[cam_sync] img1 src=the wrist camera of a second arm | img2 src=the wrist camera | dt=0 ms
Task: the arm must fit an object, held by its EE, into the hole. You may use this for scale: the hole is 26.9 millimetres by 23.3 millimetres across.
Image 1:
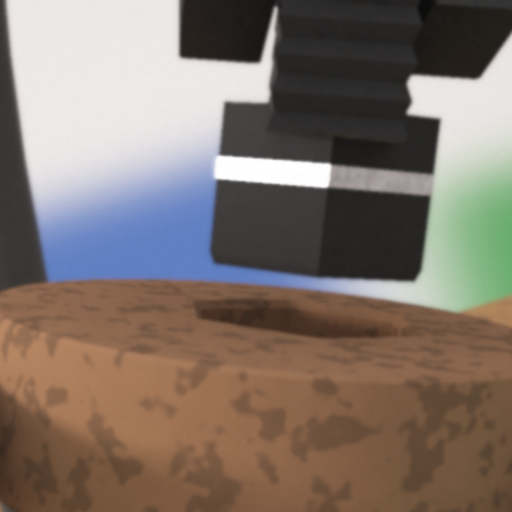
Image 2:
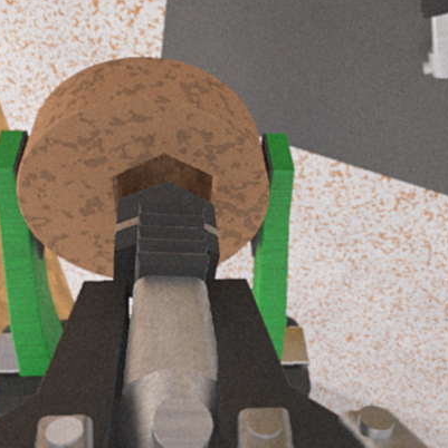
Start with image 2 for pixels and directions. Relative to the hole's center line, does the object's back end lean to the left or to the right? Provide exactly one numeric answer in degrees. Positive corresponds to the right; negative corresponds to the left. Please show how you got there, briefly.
Tip at (164, 219)
50 mm back along its center line: (167, 418)
If it were straight, that would be at (163, 421)
The difference has a component of 3.3 px to the right
At about 5.78 px/mm, that's 3.3 / 5.78 = 0.6 mm
Its back end leans asin(0.6 / 50) = 1° that way, so its tip points to the left
So: 1
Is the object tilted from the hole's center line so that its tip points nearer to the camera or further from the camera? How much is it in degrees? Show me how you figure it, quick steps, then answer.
Tip at (164, 219)
50 mm back along its center line: (167, 418)
If it were straight, that would be at (163, 421)
The difference has a component of 3.3 px nearer to the camera
At about 2.58 px/mm, that's 3.3 / 2.58 = 1.3 mm
Its back end leans asin(1.3 / 50) = 1° that way, so its tip points further from the camera
So: further, 1 degree
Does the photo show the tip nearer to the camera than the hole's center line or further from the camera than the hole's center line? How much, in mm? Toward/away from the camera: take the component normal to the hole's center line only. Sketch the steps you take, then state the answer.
Image 2: tip at (164, 219), hole at (165, 198)
Image 1: tip at (310, 268), hole at (304, 316)
Let g be the gap along the axis, d the offset away from image 2's camera, and s the offset to the right in image 2
s ≈ -0.1 mm
In image 2 it looks 5.2 mm out along the axis: 0.68 g + 0.73 d = 5.2
In image 1 it looks 5.5 mm out along the axis: 0.99 g - 0.14 d + 0.02 s = 5.5
Solving: g = 5.8 mm, d = 1.7 mm
So: further, 1.7 mm
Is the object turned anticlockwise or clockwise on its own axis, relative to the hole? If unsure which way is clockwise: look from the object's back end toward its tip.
clockwise
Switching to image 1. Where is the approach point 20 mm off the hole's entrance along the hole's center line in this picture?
(322, 140)
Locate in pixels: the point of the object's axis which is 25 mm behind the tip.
(335, 40)
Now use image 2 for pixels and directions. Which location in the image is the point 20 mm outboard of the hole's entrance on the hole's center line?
(165, 259)
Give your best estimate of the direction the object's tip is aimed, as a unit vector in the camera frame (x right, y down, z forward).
[-0.08, -0.66, 0.75]
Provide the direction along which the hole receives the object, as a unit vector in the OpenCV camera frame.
[-0.07, -0.68, 0.73]
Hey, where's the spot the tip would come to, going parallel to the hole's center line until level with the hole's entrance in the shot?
(164, 203)
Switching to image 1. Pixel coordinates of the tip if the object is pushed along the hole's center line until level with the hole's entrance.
(305, 319)
